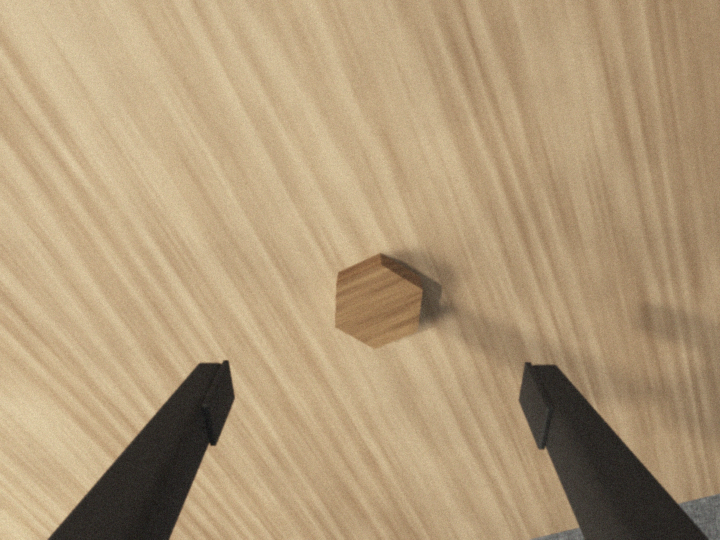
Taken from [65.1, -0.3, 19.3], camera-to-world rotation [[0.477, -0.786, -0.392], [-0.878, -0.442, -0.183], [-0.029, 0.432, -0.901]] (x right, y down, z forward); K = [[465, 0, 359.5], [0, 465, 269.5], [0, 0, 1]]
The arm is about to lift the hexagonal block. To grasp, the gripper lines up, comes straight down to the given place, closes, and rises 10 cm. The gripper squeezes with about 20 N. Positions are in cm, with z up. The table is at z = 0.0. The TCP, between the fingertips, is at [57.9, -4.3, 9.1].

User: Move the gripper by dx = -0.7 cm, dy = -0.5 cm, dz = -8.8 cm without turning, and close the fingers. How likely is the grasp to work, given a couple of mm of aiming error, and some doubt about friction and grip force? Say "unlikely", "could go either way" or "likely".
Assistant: could go either way

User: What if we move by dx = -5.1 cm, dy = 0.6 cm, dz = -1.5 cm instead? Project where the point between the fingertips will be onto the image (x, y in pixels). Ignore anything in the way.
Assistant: [287, 448]

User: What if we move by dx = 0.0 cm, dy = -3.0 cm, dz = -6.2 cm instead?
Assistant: [439, 310]

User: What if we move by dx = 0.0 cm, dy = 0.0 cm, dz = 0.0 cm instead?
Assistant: [374, 379]

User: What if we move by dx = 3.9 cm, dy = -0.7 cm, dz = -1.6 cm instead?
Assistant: [465, 253]
